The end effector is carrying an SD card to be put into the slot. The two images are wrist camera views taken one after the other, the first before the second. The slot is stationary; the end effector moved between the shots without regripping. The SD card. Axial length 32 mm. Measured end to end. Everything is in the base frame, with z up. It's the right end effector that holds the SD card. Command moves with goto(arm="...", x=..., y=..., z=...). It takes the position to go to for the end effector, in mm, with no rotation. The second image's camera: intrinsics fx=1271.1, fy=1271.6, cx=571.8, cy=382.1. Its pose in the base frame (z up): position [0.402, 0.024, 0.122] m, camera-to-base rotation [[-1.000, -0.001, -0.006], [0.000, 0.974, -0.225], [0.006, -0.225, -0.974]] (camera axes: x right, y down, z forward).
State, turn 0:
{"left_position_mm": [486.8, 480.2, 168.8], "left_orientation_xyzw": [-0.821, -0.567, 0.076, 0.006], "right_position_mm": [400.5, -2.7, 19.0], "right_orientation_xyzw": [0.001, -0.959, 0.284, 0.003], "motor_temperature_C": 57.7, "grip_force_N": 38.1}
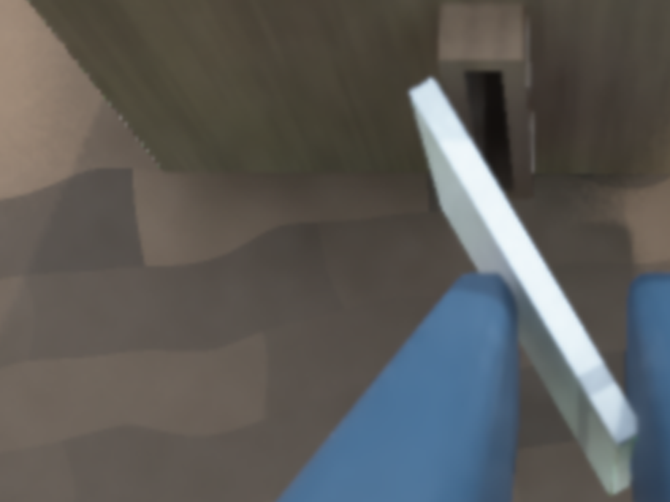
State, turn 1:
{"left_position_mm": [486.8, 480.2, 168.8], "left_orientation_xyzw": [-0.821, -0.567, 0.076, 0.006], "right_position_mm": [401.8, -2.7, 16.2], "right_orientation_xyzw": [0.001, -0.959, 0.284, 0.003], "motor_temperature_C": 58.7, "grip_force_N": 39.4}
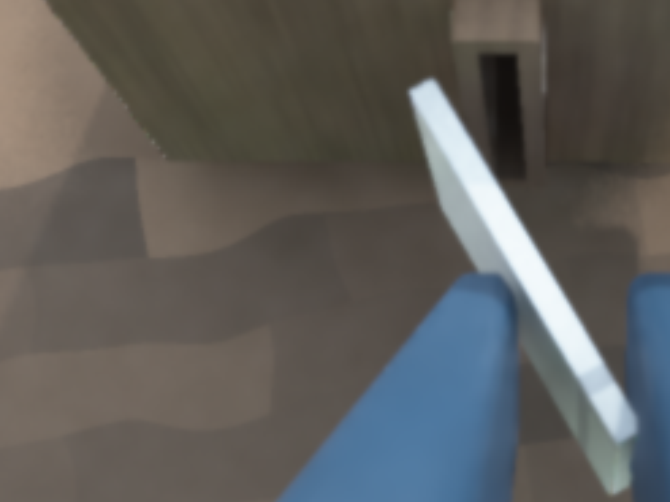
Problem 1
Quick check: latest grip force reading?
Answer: 39.4 N
